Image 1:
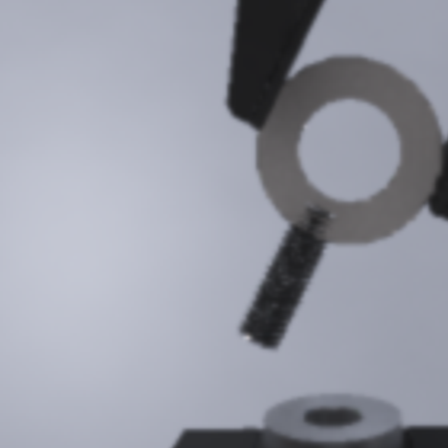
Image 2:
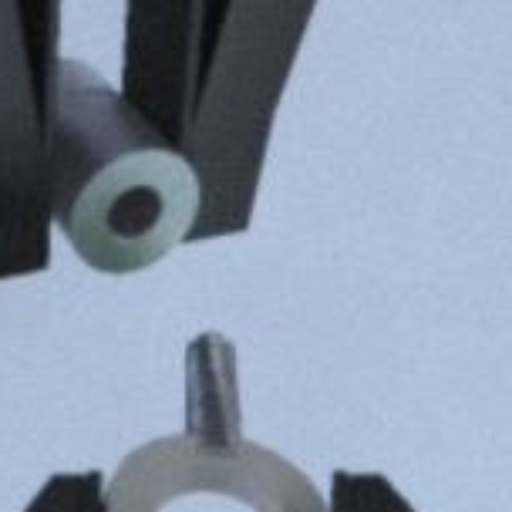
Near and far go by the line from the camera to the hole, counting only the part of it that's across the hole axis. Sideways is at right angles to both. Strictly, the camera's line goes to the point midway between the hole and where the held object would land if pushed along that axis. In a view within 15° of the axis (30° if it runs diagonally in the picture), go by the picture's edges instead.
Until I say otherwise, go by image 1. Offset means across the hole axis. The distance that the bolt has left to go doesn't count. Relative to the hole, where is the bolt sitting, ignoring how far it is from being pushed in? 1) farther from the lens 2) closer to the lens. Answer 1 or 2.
1
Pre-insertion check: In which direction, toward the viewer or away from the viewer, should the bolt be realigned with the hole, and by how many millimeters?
Toward the viewer, 19 mm
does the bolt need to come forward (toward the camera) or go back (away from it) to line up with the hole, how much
forward, 19 mm
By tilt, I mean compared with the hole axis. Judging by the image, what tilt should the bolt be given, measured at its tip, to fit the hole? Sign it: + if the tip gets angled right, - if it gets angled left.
27°
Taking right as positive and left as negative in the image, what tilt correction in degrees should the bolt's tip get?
27°
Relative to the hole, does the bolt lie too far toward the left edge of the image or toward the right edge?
It lies too far toward the left edge.
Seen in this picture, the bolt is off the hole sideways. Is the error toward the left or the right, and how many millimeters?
Toward the left, 9 mm
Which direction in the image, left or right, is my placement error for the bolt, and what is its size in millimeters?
Left, 9 mm
